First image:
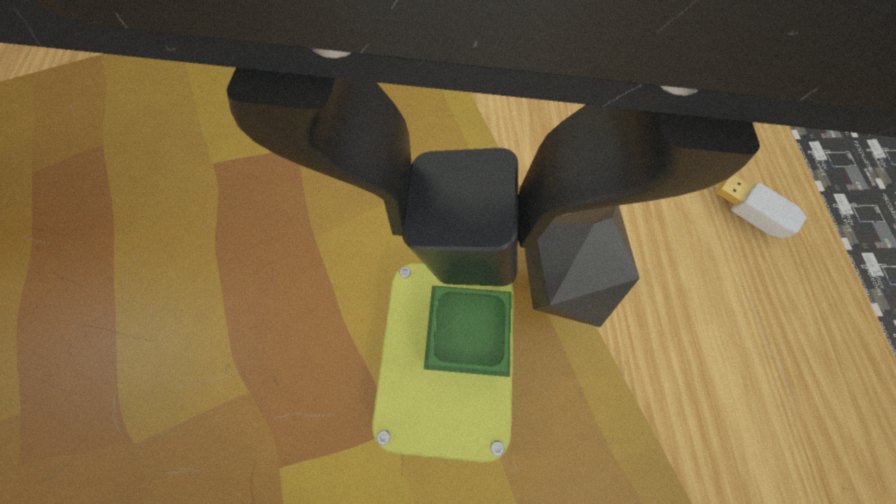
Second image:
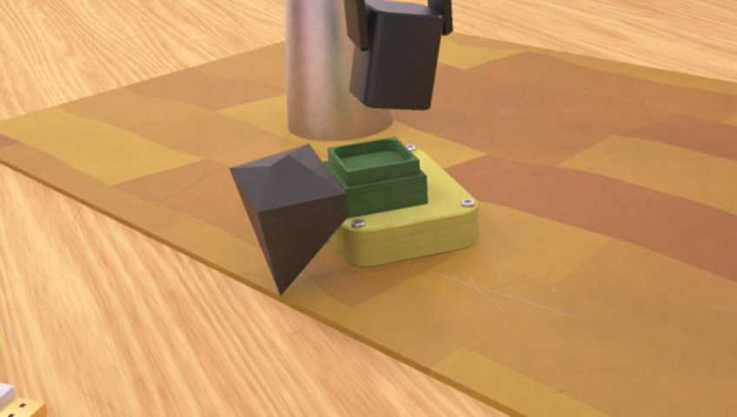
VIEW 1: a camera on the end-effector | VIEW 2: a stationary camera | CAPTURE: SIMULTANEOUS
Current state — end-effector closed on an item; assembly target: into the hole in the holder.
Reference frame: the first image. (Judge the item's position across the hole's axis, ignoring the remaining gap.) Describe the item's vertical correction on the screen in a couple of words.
Move it down
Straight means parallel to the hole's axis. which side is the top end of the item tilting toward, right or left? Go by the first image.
left
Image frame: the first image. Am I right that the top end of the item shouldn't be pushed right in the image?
No
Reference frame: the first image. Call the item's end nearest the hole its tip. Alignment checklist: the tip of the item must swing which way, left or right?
left
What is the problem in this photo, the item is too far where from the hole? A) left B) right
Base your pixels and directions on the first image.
B
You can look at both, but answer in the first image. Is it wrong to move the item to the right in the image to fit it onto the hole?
Yes
